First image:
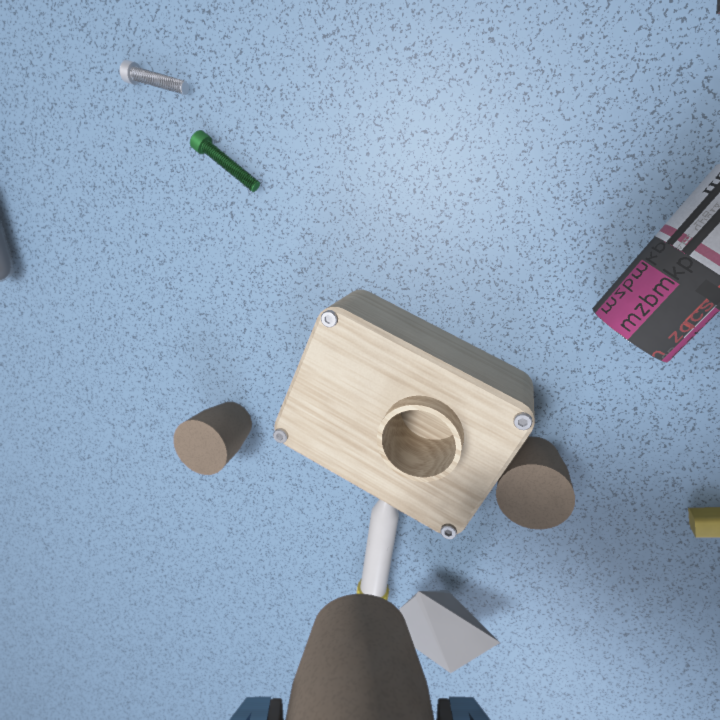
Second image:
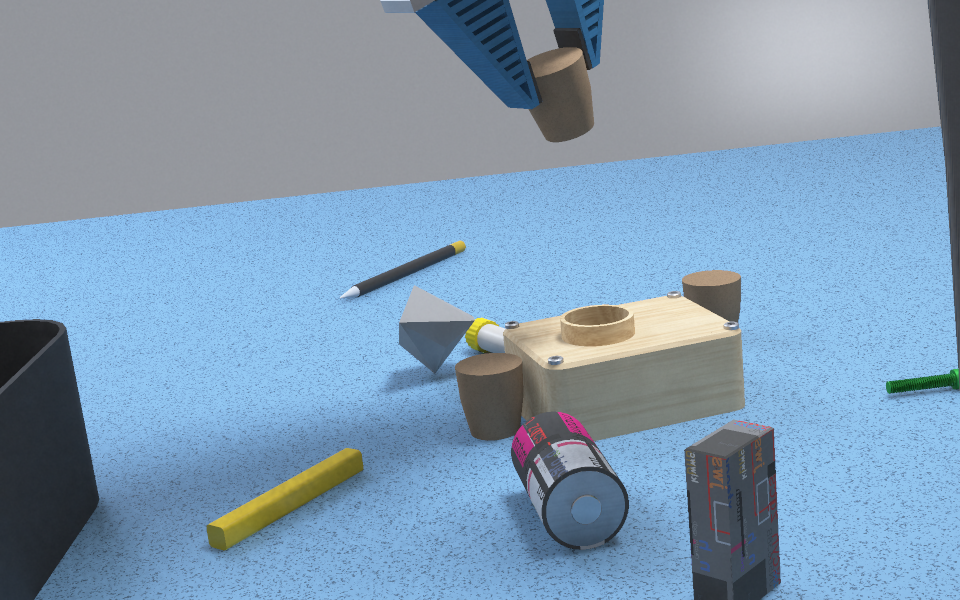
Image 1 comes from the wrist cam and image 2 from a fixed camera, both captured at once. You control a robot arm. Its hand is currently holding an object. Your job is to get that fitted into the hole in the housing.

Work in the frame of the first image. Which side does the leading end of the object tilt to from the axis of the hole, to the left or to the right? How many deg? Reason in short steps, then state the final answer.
Leading end at (359, 630)
20 mm back along its center line: (359, 712)
If it were straight, that would be at (331, 709)
The difference has a component of 28.3 px to the right
At about 5.03 px/mm, that's 28.3 / 5.03 = 5.6 mm
Its tail end leans asin(5.6 / 20) = 16° that way, so its leading end points to the left
Answer: left, 16 deg
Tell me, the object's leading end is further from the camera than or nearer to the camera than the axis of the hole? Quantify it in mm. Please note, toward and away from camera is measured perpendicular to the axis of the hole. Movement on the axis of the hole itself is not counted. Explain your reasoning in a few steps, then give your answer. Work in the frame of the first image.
The first image: leading end at (359, 630), hole at (417, 444)
The second image: leading end at (569, 130), hole at (596, 315)
Let g be the gap along the axis, d the offset away from the first image's camera, and s the offset to the right in the first image
s ≈ 4.0 mm
In the first image it looks 46.7 mm out along the axis: 0.51 g + 0.86 d - 0.02 s = 46.7
In the second image it looks 82.8 mm out along the axis: 0.96 g + 0.26 d - 0.14 s = 82.8
Solving: g = 85.9 mm, d = 3.5 mm
Answer: further, 3.5 mm
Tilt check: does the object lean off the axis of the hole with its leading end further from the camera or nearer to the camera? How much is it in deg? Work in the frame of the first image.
further, 6 deg
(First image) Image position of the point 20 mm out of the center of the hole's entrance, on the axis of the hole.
(407, 470)
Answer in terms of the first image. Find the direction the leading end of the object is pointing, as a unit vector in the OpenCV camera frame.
[0.00, -0.32, 0.95]
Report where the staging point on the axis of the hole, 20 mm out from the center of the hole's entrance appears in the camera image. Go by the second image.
(593, 273)
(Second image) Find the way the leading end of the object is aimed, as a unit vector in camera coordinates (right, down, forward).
[0.31, 0.84, 0.45]
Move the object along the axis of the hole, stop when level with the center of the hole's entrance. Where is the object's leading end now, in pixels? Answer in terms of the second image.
(585, 315)
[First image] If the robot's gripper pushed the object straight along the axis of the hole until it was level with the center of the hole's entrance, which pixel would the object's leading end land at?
(424, 455)
